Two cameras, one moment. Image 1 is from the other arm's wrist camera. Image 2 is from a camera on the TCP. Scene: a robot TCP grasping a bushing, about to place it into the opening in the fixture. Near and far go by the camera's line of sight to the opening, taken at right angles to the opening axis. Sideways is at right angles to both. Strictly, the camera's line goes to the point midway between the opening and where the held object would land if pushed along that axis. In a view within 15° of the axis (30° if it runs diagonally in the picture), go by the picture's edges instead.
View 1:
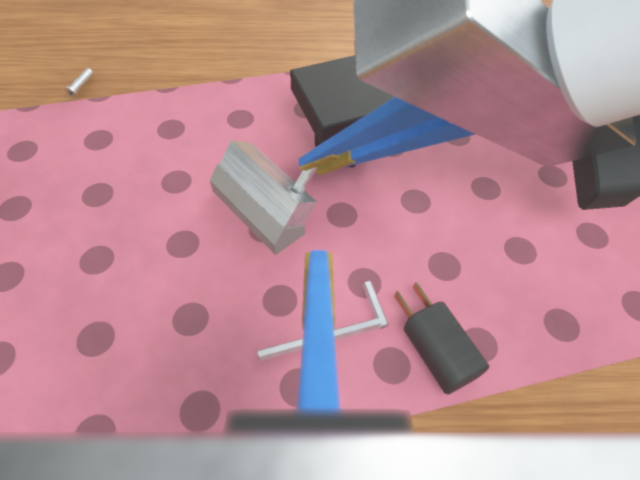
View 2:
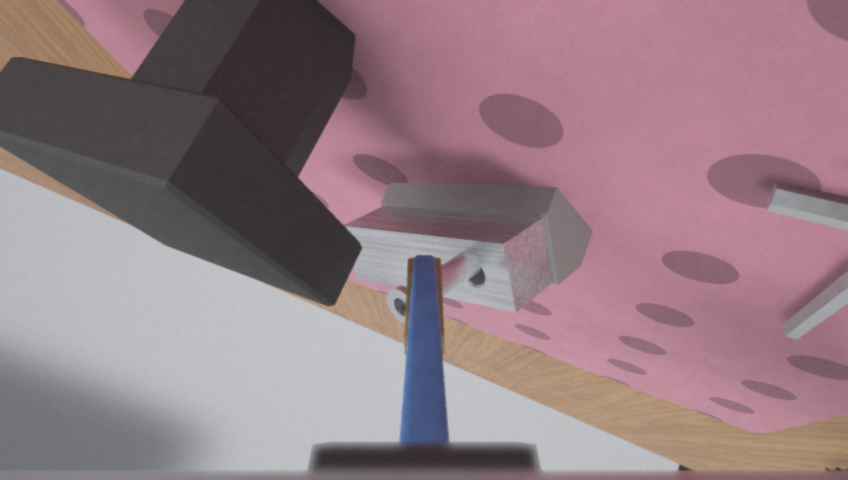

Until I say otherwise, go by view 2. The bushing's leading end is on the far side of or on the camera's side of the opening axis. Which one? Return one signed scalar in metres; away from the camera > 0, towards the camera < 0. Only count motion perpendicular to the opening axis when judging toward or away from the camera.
-0.0018
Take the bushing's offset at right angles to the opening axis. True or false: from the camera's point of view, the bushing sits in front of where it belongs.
True
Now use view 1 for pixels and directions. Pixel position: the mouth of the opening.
(294, 190)
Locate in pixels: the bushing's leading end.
(298, 189)
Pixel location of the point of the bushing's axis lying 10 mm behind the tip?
(306, 176)
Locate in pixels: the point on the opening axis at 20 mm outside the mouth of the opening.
(310, 162)
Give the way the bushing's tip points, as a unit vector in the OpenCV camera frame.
[-0.49, 0.77, 0.41]
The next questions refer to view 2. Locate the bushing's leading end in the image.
(470, 262)
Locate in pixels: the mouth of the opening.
(473, 273)
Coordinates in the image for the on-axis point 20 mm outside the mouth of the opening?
(422, 308)
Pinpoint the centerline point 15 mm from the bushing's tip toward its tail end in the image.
(432, 286)
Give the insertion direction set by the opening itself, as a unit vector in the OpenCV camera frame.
[0.67, -0.38, 0.64]
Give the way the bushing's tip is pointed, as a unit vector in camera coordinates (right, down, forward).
[0.67, -0.37, 0.64]
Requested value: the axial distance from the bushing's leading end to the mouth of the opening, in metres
0.0002 m
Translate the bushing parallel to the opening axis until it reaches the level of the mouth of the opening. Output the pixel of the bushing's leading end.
(470, 262)
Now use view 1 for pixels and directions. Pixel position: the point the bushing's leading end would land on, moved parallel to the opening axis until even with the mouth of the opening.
(298, 190)
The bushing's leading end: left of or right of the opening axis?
right
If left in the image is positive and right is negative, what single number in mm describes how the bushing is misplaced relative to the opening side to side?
-1.8 mm
